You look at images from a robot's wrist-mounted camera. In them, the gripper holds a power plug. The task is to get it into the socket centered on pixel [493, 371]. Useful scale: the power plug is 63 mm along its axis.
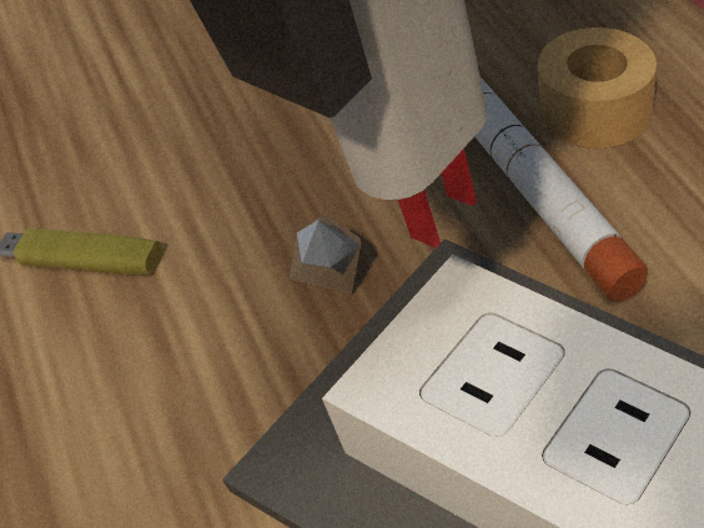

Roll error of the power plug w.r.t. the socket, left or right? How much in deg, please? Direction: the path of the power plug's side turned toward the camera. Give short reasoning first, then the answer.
Across its tip, its midline runs from (423, 244) to (464, 198)
Matched to the socket, that would run from (423, 244) to (464, 198)
So it's rolled about 0°
So: 0 degrees
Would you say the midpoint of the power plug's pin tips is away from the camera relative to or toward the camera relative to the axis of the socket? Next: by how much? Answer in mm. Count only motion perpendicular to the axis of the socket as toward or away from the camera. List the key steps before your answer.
Tip at (444, 220), socket at (493, 371)
Gap along the axis ≈ 28.9 mm
Pushed straight in, it lands at (460, 312)
Its miss has a component of 63.0 px away from the camera
Scale that way ≈ 3.56 px/mm
Offset = 63.0 / 3.56 = 17.7 mm
So: 17.7 mm away
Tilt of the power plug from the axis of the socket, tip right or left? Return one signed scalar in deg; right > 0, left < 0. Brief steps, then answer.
Tip at (444, 220)
30 mm back along its center line: (408, 95)
If it were straight, that would be at (422, 94)
The difference has a component of 14.7 px left
At about 5.86 px/mm, that's 14.7 / 5.86 = 2.5 mm
Its back end leans asin(2.5 / 30) = 5° that way, so its tip points right
So: 5
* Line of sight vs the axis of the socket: 36 degrees
